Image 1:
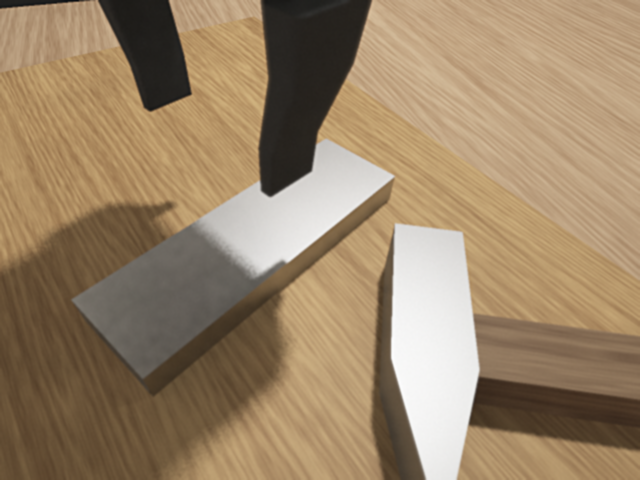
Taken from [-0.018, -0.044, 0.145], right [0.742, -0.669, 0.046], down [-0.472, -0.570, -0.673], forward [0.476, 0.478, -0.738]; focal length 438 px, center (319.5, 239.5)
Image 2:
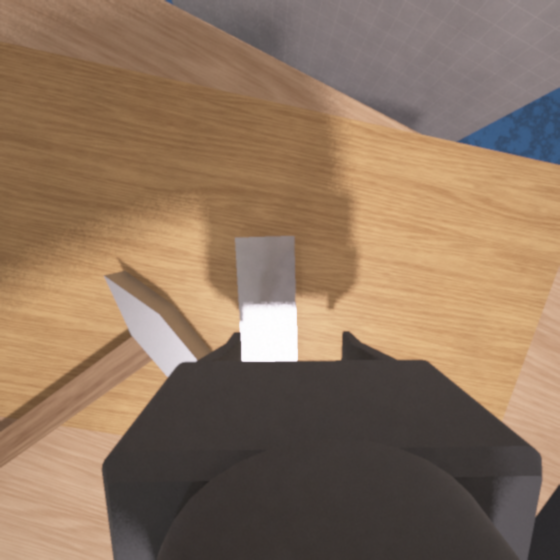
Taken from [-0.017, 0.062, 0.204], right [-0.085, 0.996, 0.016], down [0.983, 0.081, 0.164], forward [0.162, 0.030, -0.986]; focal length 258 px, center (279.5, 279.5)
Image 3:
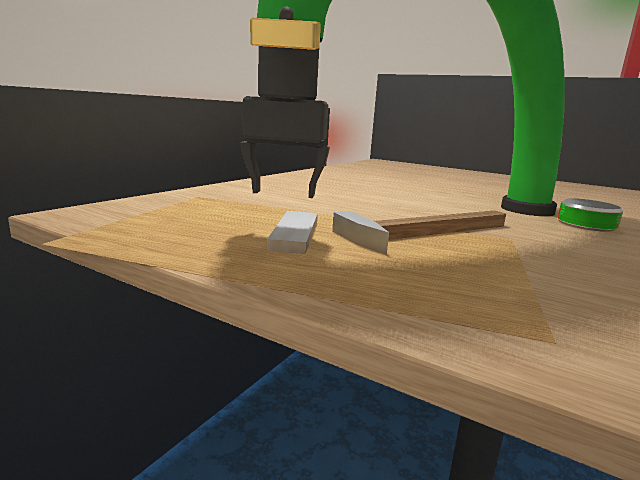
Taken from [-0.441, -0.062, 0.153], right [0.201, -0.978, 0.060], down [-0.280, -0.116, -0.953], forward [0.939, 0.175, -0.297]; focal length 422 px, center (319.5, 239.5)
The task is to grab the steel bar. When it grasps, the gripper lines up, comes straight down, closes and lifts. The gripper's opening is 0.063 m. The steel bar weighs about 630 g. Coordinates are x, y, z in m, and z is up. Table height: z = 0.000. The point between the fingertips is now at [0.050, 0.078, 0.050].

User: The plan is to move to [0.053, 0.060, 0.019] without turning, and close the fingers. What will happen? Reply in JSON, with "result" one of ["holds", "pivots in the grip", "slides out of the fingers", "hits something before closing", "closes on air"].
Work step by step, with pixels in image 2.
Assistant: Open fingertips: [222, 332] and [306, 331]
Their height above the table: 0.019 m
Way in: clear.
Between the pads: nothing. They close 0.005 m short of it.
Answer: {"result": "closes on air"}

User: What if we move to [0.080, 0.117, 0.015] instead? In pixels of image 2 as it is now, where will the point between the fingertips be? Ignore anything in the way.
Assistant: [334, 368]

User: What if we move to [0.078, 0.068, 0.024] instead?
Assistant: [272, 366]

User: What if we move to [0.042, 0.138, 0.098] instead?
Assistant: [431, 385]

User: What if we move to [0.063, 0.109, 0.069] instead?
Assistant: [344, 386]
